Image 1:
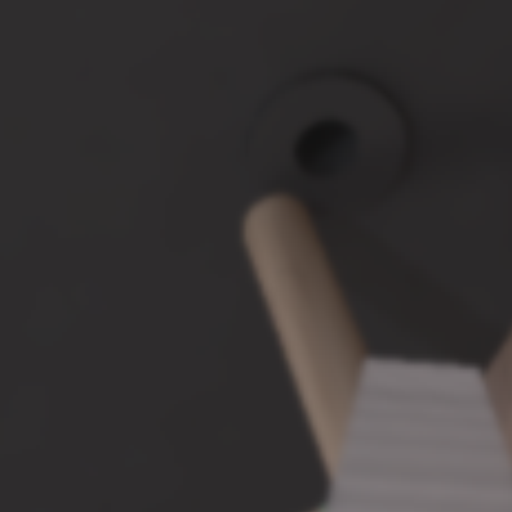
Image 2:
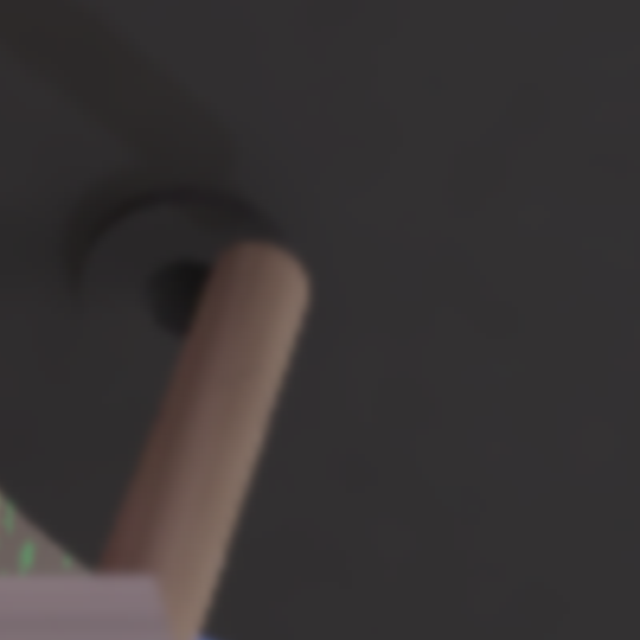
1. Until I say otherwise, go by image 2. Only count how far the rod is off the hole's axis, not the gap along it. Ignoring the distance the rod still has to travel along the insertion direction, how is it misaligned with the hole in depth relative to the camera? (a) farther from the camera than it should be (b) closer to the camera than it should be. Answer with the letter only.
b
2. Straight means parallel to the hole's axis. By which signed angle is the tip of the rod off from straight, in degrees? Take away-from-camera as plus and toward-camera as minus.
-5°
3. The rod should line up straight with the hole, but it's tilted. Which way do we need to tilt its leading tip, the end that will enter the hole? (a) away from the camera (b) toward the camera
a
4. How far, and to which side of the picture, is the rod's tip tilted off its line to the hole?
7° to the right
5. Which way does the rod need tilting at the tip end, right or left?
Left
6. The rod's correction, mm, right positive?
-3.9 mm
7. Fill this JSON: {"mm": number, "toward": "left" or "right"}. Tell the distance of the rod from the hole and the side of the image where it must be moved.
{"mm": 3.9, "toward": "left"}
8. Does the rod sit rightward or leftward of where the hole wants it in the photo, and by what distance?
Rightward, 3.9 mm
